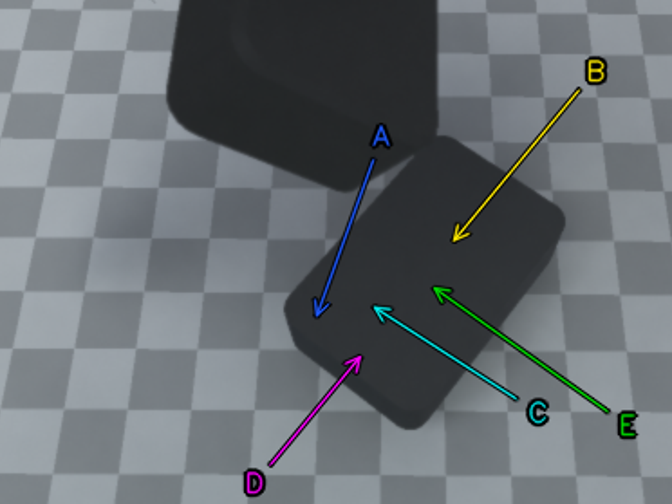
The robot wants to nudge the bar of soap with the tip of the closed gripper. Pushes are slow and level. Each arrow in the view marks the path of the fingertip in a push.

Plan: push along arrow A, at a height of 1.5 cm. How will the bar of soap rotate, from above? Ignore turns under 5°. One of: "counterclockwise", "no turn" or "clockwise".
counterclockwise

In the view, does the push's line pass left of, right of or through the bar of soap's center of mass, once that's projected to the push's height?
Left of it

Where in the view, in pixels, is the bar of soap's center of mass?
(426, 278)

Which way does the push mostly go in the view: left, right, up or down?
down

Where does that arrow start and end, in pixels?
From (373, 159) to (316, 315)
